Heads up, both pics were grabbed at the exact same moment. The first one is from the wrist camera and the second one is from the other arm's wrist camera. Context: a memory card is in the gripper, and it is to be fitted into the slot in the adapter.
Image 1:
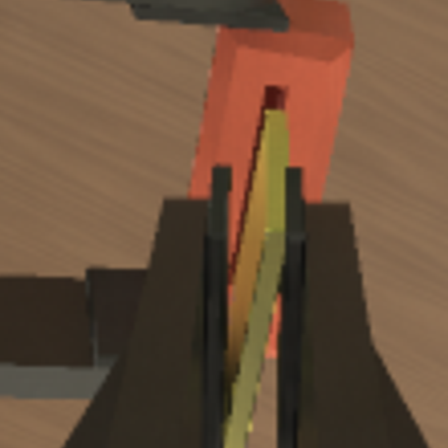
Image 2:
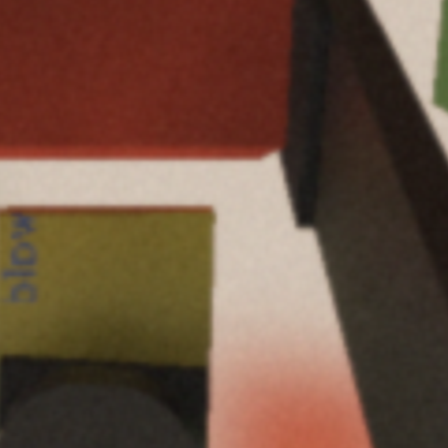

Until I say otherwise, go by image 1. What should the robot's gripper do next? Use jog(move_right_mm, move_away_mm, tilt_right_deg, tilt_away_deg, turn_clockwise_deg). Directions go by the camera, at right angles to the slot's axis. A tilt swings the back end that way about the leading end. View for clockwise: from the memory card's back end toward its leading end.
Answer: jog(-0.1, -0.1, 0, 0, 0)
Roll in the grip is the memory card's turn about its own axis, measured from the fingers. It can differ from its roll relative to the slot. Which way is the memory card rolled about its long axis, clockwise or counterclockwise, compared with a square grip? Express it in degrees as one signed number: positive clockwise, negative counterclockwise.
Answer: 9
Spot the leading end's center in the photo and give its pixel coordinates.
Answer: x=256, y=214
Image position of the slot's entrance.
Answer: x=256, y=188
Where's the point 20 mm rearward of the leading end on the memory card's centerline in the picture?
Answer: x=254, y=296
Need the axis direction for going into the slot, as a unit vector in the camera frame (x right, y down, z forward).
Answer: [-0.01, -0.30, 0.95]
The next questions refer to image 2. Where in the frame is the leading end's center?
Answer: x=104, y=208
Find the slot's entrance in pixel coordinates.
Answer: x=106, y=144
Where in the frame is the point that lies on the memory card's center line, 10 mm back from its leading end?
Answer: x=103, y=294
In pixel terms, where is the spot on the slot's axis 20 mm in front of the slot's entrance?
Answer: x=103, y=317
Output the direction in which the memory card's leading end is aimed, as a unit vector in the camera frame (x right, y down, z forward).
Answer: [0.01, -0.98, -0.18]
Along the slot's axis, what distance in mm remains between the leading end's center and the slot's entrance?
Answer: 7 mm
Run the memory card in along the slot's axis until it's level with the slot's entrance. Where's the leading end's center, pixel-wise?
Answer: x=105, y=143
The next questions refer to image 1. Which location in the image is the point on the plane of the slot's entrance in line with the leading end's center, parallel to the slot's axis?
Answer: x=257, y=189
